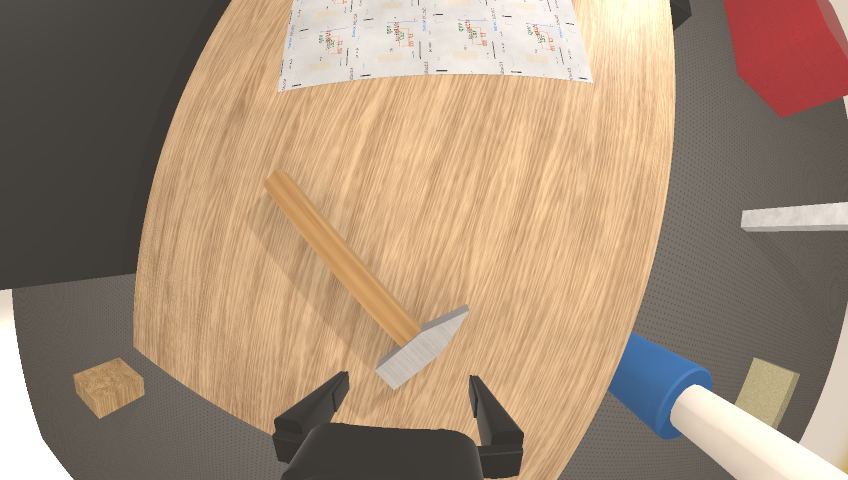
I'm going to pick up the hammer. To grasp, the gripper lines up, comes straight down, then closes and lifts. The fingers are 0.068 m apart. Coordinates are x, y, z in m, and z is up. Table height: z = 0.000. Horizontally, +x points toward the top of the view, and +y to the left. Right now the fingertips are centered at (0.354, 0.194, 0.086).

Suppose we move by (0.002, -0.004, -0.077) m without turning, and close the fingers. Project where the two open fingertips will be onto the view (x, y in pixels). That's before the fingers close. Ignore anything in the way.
(377, 336) and (463, 338)

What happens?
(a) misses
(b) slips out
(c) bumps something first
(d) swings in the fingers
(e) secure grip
e

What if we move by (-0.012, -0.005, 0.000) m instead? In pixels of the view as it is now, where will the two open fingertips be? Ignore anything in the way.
(358, 397) and (476, 400)

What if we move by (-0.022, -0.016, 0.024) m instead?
(371, 436) and (501, 436)

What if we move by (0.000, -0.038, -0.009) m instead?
(416, 376) and (529, 373)

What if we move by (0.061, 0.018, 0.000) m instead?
(313, 274) and (438, 276)
